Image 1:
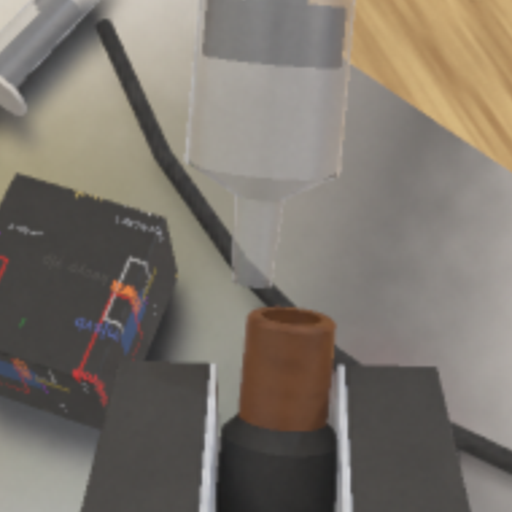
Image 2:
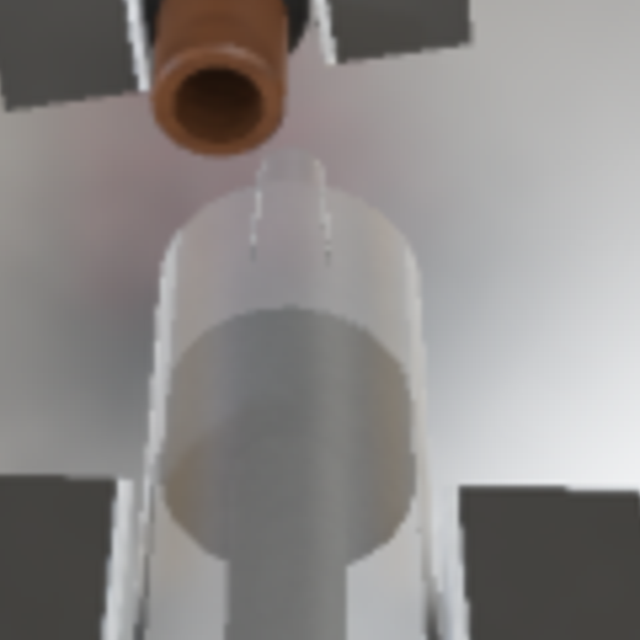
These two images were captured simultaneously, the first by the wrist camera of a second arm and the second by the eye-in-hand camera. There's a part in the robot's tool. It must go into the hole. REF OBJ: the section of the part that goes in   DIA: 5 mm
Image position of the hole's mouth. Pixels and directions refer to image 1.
(291, 316)
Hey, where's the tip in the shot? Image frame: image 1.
(251, 283)
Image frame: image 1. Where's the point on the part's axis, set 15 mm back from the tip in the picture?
(265, 135)
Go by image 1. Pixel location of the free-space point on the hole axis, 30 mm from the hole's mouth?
(319, 10)
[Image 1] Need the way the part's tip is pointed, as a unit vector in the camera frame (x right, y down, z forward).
[-0.09, 1.00, 0.01]
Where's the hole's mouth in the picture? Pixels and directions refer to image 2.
(218, 105)
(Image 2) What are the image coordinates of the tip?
(290, 172)
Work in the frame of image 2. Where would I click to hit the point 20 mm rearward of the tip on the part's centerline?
(288, 377)
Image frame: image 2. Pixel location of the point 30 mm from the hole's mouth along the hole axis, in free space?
(201, 418)
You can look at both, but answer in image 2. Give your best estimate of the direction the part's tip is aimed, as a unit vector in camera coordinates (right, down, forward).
[0.05, -0.45, 0.89]
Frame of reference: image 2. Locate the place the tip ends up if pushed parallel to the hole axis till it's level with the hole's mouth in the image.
(291, 154)
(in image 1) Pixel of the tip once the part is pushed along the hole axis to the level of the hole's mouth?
(250, 302)
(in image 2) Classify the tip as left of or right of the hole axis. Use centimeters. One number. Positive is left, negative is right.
-0.48
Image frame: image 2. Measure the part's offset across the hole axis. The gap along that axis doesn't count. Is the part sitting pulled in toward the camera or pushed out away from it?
Pushed out away from the camera, 3.6 mm.
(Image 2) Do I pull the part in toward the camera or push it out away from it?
Pull it in toward the camera, 3.6 mm.
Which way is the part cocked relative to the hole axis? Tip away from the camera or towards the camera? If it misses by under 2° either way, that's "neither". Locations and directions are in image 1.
neither
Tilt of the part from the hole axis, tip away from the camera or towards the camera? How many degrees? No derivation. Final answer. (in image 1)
0.0°
